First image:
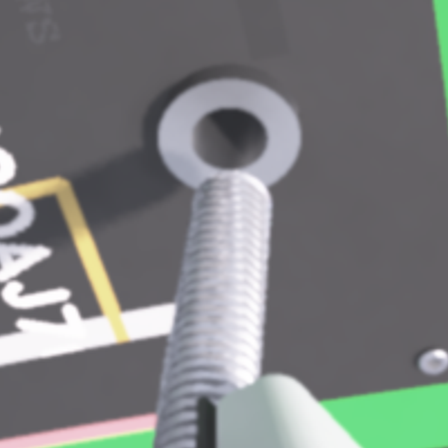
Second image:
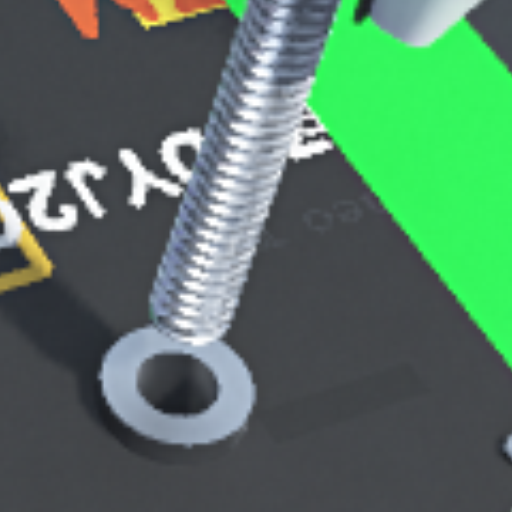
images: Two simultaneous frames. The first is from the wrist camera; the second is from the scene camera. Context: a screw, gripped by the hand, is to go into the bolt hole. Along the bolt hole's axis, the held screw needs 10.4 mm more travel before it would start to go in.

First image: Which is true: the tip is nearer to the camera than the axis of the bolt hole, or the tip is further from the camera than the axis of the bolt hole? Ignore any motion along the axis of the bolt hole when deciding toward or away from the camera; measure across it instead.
Further
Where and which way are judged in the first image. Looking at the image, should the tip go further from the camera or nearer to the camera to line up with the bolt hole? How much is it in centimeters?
Nearer, 0.09 cm
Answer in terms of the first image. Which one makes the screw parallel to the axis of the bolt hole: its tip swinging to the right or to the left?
Left
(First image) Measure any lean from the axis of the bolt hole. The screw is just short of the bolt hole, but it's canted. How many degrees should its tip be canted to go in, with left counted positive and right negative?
+4°
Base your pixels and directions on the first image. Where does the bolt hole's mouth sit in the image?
(229, 139)
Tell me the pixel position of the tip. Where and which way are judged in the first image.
(232, 202)
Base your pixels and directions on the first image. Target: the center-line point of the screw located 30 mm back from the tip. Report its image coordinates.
(209, 391)
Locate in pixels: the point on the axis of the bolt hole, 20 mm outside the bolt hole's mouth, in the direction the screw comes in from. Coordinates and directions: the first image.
(231, 254)
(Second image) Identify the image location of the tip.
(187, 318)
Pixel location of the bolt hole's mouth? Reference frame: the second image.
(177, 383)
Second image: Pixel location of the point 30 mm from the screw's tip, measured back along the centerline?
(267, 77)
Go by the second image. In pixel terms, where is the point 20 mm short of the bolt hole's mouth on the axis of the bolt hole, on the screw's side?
(213, 248)
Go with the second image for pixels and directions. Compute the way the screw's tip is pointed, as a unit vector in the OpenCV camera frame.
[-0.15, 0.73, 0.66]
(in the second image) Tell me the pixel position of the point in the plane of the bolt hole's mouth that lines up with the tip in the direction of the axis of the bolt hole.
(168, 386)
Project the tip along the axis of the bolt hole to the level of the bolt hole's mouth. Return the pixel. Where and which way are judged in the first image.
(231, 146)
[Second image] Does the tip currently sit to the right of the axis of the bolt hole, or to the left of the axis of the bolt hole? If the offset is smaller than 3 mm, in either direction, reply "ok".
ok
